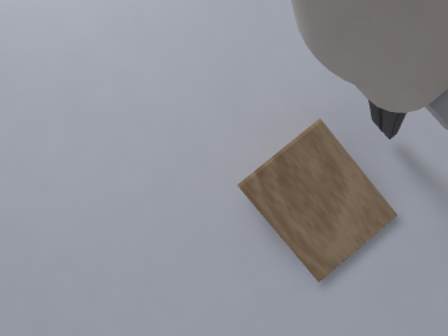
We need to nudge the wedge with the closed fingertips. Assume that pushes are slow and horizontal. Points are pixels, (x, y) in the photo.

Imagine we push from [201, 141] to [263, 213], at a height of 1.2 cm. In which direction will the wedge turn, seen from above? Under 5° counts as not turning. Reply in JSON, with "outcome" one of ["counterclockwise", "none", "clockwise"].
{"outcome": "counterclockwise"}
